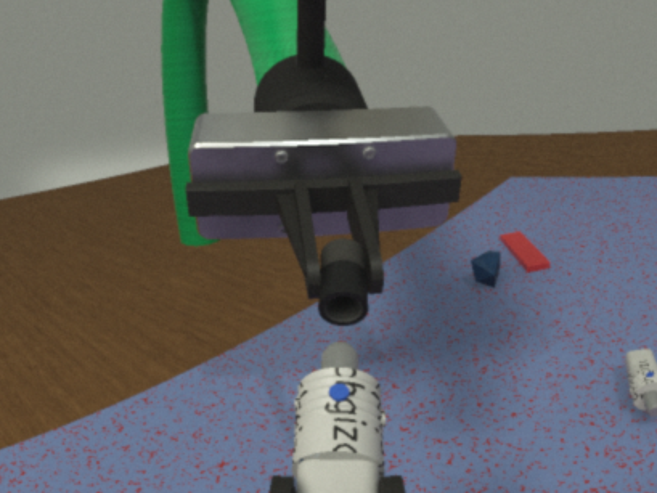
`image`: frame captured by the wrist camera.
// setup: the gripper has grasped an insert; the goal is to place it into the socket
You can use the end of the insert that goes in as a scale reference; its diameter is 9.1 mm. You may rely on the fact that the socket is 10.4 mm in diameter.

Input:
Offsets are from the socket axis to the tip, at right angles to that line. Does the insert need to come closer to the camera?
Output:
No.
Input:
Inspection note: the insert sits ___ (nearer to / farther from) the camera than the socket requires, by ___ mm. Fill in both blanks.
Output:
Nearer to, 10 mm
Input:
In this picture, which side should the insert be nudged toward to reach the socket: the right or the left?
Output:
It should be nudged toward the right.
